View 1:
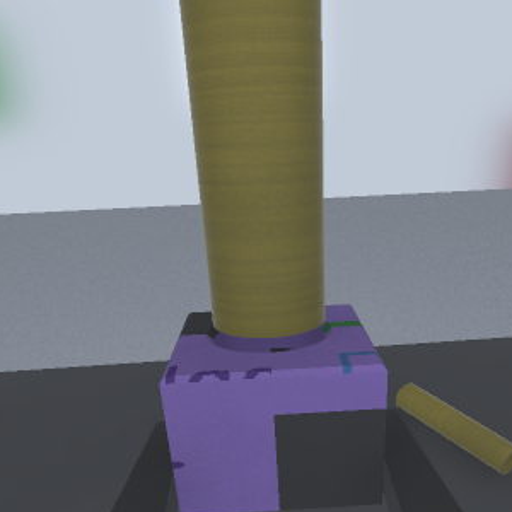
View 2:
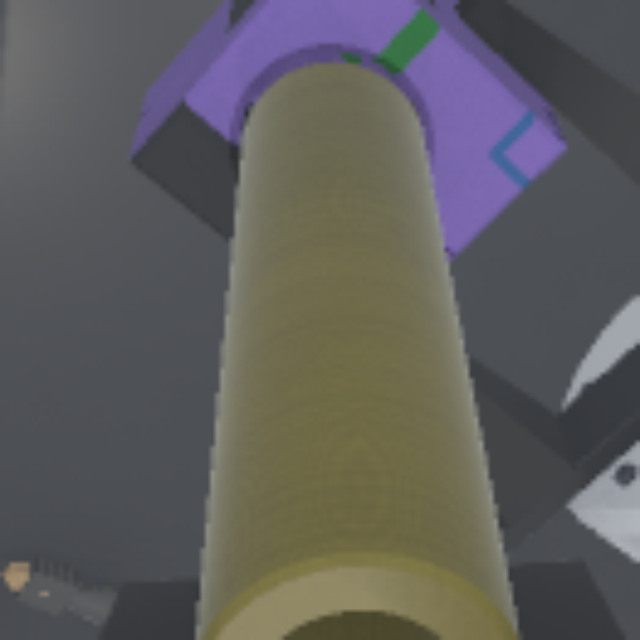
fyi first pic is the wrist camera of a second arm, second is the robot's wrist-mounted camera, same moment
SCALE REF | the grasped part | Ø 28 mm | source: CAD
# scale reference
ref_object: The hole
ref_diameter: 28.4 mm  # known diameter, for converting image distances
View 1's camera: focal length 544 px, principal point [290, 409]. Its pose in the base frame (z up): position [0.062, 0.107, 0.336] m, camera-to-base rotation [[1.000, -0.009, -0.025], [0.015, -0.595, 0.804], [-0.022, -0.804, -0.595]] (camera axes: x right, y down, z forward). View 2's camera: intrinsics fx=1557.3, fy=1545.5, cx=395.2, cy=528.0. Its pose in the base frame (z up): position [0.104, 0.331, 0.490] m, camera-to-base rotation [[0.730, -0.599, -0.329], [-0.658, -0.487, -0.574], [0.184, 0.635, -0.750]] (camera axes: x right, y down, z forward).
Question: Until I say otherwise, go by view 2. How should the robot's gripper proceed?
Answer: It's lined up and straight, so push it straight in.
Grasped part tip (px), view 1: [269, 319]
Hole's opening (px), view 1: [269, 330]
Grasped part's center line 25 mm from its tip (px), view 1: [263, 214]
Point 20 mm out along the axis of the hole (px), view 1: [264, 249]
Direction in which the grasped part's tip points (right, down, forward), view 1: [0.04, 0.90, 0.44]
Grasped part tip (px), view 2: [333, 152]
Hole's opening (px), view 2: [332, 146]
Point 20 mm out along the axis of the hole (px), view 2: [334, 194]
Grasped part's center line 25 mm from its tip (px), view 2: [336, 214]
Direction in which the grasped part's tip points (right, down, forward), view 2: [-0.05, -0.55, 0.83]
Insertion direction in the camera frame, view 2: [-0.05, -0.55, 0.83]
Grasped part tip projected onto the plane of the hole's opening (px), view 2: [333, 146]
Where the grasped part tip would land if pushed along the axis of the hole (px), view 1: [269, 330]
